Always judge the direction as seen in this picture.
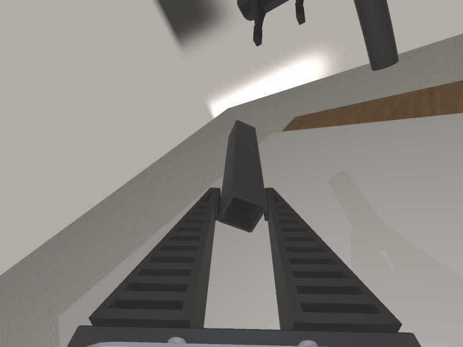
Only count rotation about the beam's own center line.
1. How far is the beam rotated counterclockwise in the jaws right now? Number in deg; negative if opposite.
-24.7
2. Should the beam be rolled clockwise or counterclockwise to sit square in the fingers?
counterclockwise
